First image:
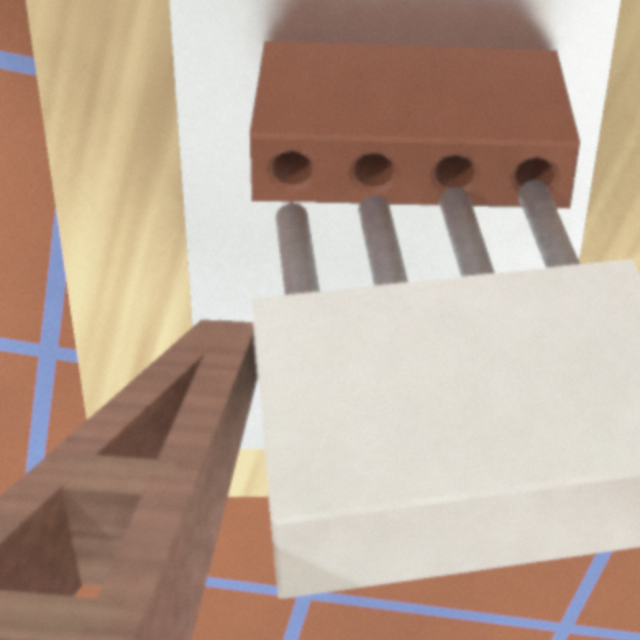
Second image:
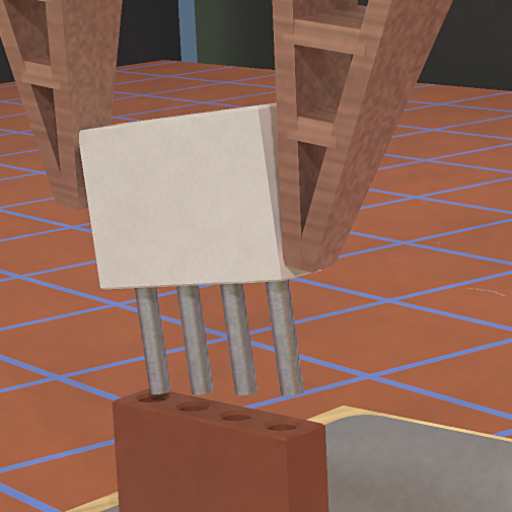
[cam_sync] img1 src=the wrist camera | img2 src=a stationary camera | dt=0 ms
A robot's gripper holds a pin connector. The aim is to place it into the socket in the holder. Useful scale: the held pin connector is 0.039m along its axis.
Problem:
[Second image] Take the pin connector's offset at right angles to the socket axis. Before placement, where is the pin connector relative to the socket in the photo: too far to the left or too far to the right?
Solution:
It's too far to the right.
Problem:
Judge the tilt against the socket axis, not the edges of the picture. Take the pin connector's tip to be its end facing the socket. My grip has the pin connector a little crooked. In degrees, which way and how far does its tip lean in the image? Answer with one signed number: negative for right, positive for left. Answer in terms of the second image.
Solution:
-5°
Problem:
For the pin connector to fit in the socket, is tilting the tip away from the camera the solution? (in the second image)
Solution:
Yes
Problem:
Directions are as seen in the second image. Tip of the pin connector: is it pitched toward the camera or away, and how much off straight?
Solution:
Toward, 7°
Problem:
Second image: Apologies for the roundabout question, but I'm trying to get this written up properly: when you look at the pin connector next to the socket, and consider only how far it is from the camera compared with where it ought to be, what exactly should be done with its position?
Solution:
Move it closer to the camera
